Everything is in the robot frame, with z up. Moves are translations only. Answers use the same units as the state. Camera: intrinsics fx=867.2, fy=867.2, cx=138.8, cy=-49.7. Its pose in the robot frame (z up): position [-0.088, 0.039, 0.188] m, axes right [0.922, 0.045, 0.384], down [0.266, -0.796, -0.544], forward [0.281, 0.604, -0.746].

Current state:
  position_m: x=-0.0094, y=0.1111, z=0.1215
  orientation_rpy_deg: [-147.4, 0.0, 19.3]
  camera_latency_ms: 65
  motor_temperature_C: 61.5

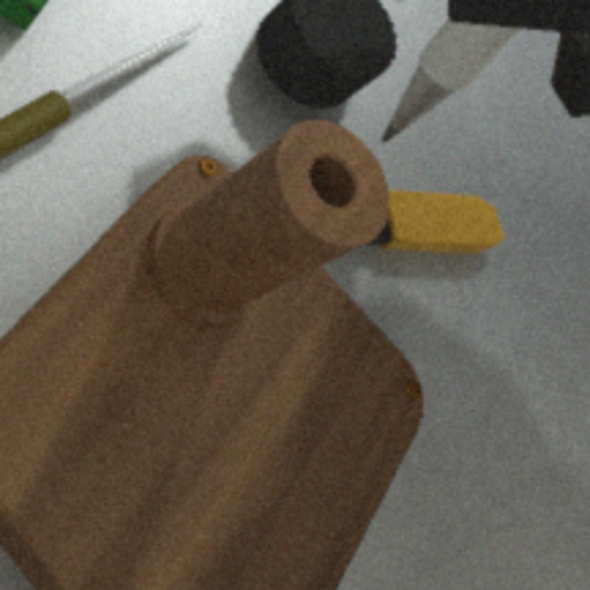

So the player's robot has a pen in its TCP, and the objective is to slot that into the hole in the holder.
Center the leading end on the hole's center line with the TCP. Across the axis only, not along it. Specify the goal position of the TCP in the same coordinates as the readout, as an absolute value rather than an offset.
x=-0.0101, y=0.1092, z=0.1215
